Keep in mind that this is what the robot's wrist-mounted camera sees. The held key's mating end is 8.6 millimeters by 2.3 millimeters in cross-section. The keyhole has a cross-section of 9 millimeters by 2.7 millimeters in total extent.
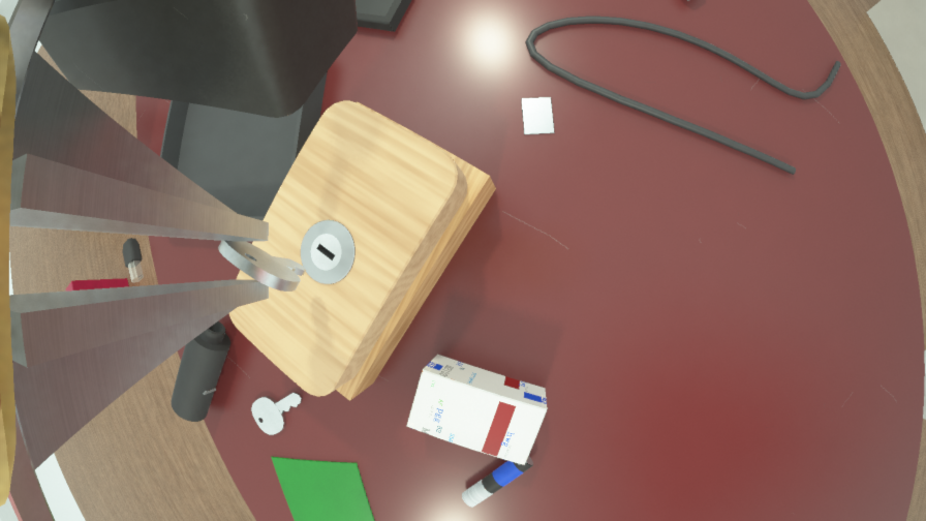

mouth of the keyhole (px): (325, 252)
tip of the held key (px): (300, 267)
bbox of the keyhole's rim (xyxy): [316, 243, 335, 260]
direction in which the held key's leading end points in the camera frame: [-0.06, 0.06, 1.00]
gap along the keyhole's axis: 12 mm
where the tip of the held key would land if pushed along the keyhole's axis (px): (316, 267)

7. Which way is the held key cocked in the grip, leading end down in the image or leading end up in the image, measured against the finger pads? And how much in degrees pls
down, 3°

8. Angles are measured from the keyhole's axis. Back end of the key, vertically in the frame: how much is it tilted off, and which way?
3°, up

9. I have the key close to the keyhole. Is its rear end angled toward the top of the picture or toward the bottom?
Top

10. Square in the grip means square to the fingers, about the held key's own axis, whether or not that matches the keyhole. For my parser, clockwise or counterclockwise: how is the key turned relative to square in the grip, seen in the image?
clockwise

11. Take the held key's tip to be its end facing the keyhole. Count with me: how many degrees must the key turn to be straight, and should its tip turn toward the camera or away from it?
13 degrees, toward the camera.

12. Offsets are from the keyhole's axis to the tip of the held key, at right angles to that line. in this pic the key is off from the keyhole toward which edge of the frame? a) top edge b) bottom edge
b

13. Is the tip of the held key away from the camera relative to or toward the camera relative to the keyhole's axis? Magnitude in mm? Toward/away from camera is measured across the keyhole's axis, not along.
away, 4 mm
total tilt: 14°
